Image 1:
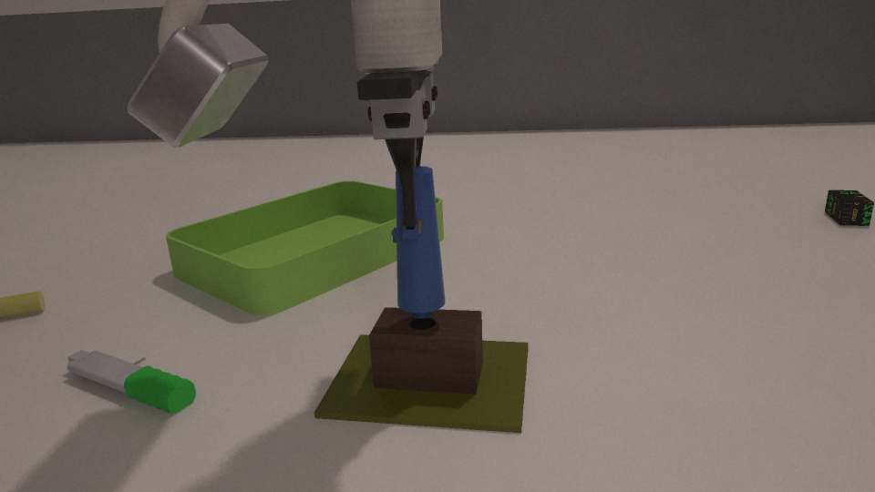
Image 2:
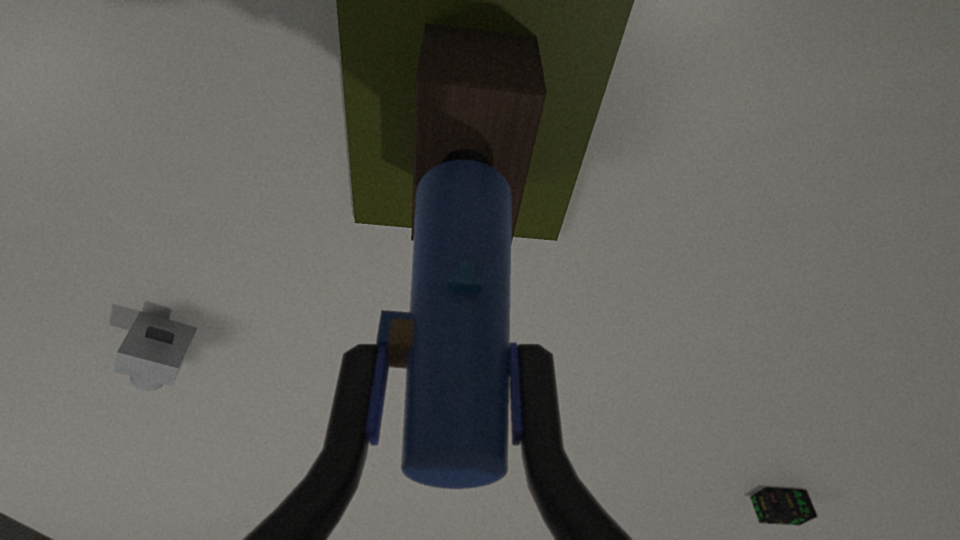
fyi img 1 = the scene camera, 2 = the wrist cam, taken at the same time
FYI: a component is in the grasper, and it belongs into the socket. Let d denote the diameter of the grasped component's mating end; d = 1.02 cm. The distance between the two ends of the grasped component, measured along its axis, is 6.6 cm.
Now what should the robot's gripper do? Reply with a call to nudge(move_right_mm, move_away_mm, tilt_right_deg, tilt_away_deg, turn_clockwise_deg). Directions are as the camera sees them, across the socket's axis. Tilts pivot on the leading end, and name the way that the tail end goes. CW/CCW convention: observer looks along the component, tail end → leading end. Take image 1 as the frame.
nudge(0.0, 0.1, 0, 0, 0)
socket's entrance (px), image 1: (422, 323)
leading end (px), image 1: (422, 313)
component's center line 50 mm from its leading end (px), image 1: (416, 207)
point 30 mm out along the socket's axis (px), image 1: (418, 261)
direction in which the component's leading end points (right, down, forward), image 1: [0.04, 0.94, 0.35]
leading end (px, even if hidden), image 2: (464, 183)
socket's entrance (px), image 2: (465, 171)
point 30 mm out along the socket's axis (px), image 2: (462, 262)
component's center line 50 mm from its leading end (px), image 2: (457, 372)
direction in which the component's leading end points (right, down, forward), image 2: [0.00, -0.74, 0.67]
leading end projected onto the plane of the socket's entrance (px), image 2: (465, 171)
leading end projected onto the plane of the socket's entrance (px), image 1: (422, 323)
